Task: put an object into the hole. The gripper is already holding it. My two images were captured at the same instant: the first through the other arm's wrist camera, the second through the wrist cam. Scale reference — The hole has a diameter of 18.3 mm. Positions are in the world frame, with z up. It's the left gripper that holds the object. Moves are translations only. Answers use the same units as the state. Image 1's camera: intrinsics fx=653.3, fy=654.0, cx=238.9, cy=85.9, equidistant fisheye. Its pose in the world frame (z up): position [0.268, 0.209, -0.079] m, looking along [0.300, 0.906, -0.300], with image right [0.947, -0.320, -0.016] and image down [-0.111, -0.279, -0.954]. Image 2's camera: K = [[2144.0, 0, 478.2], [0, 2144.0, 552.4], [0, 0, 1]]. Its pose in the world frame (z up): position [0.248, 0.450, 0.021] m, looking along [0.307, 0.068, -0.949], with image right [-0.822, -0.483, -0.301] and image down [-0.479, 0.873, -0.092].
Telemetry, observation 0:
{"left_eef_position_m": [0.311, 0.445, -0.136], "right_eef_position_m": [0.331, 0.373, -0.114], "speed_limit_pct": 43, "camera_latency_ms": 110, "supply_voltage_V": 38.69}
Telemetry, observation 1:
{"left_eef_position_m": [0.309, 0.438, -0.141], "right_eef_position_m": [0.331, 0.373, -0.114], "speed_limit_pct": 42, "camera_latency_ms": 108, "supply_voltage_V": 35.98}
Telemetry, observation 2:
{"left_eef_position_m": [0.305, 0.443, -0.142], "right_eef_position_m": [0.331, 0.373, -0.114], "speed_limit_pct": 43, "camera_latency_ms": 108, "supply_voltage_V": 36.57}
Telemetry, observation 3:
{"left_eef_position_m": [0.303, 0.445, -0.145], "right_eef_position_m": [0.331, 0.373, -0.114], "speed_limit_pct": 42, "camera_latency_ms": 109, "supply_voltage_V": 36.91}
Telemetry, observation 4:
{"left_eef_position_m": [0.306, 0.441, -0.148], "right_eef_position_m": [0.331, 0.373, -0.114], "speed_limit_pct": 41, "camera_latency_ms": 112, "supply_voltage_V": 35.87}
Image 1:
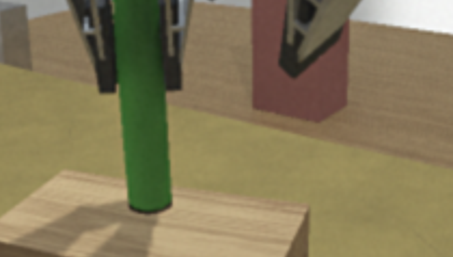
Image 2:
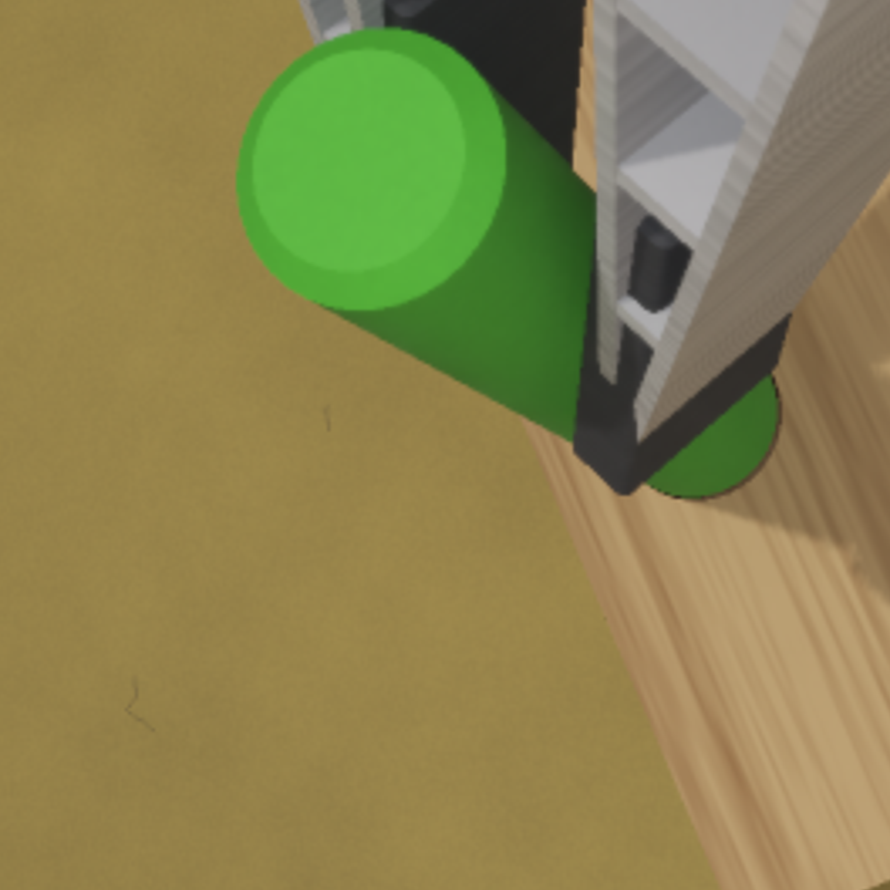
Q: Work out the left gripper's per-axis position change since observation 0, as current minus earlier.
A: [-0.005, -0.004, -0.012]
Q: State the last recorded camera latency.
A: 112 ms
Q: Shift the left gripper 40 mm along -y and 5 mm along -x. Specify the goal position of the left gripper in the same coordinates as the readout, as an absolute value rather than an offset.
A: [0.301, 0.401, -0.148]
